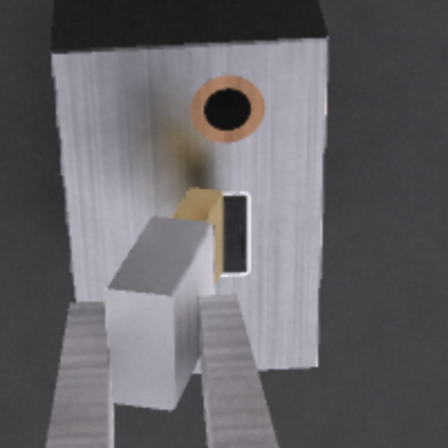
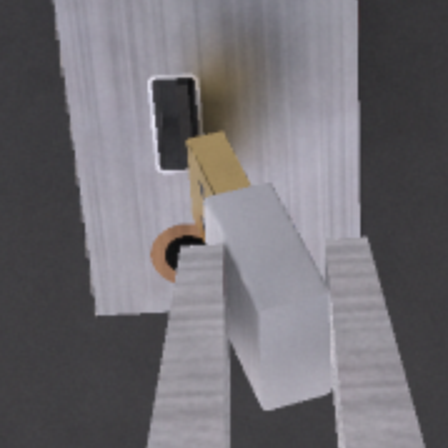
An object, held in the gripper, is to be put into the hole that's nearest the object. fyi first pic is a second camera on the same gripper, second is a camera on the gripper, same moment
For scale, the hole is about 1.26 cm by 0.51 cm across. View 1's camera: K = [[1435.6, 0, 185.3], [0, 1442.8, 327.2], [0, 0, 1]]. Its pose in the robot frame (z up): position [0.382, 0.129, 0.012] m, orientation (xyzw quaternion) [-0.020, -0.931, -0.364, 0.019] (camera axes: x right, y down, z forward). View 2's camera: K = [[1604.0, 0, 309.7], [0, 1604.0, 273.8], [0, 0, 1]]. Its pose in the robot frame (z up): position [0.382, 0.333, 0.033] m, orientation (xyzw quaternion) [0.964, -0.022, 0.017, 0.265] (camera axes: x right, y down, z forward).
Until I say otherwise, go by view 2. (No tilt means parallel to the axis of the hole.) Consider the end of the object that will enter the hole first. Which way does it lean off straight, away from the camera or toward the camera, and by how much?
Toward the camera, 5°
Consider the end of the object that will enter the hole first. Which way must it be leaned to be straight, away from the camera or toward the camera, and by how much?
Away from the camera, 5°
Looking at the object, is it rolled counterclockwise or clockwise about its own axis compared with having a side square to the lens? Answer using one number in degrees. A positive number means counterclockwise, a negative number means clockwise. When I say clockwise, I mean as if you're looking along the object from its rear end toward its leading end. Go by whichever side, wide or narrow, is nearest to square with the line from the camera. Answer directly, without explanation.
-17
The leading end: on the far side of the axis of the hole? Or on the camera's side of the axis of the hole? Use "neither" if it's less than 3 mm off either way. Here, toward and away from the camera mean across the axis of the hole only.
far side
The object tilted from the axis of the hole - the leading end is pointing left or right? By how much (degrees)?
18° left
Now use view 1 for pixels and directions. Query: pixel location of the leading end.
(206, 230)
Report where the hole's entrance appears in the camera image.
(229, 235)
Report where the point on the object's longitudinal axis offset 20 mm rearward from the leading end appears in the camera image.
(166, 303)
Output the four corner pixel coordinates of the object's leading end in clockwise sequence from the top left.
(189, 186), (222, 189), (223, 272), (190, 268)
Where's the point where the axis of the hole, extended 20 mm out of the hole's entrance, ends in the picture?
(240, 323)
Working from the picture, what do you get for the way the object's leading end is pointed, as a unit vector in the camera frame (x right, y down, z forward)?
[0.25, -0.49, 0.83]
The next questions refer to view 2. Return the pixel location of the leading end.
(207, 174)
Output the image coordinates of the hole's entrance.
(177, 124)
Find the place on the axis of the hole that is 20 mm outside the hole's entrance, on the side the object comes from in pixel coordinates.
(173, 220)
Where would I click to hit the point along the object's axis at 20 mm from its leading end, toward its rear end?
(261, 284)
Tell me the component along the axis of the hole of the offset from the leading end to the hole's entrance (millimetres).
4.8
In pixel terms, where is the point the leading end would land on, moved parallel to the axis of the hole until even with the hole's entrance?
(207, 152)
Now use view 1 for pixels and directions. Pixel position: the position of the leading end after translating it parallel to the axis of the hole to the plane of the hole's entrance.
(204, 210)
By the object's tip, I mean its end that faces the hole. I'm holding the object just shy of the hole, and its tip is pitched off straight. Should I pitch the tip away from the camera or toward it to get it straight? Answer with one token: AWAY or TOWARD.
TOWARD
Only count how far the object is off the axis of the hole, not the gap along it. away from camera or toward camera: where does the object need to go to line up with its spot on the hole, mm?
away from camera, 4.3 mm
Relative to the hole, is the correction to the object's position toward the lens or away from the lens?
Away from the lens
